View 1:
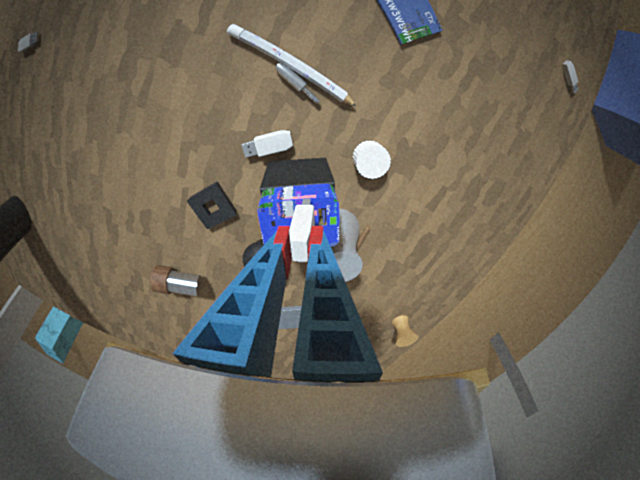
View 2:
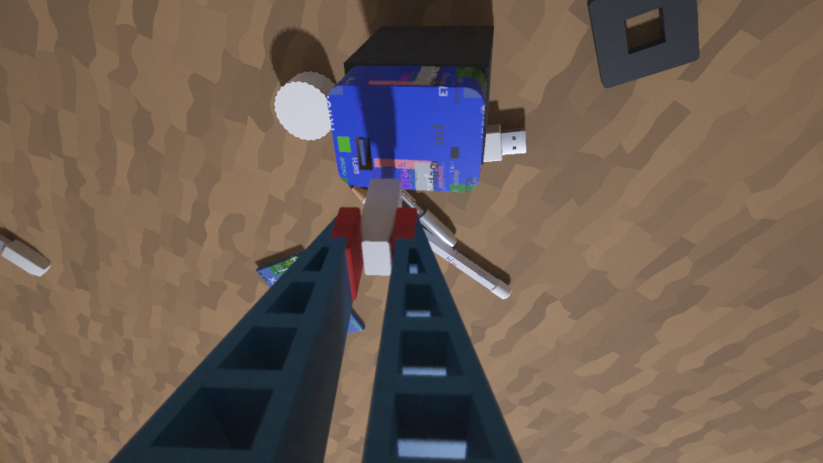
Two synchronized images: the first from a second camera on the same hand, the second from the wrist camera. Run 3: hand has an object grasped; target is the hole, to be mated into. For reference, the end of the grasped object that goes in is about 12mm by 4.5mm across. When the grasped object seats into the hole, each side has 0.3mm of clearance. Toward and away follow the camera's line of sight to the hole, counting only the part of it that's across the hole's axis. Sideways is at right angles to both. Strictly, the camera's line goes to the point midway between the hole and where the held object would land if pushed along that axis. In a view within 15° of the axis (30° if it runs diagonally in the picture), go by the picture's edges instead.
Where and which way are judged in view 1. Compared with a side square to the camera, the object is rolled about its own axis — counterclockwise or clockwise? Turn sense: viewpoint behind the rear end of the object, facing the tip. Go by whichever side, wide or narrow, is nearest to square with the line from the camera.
counterclockwise

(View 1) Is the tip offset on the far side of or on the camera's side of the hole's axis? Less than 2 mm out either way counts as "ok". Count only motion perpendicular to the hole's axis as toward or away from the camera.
camera's side

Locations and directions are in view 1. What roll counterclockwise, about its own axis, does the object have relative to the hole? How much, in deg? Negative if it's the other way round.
-1

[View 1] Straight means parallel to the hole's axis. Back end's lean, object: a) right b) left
b

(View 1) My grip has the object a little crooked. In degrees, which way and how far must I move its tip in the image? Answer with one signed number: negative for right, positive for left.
7°
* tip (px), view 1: (307, 207)
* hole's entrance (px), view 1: (322, 217)
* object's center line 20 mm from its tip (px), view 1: (304, 225)
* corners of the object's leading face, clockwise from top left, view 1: (303, 198), (310, 198), (311, 215), (304, 215)
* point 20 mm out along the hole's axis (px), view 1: (325, 235)
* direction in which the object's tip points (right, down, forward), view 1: [0.05, -0.59, 0.81]
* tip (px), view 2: (390, 181)
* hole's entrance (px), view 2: (364, 153)
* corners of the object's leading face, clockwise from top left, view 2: (382, 166), (395, 166), (397, 196), (384, 196)
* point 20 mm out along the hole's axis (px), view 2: (347, 183)
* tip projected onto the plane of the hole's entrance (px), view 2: (391, 178)
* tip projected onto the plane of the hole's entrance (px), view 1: (307, 205)

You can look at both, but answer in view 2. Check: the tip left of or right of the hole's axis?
right

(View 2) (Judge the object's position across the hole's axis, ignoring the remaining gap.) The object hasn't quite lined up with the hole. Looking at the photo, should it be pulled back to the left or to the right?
It should be pulled back to the left.
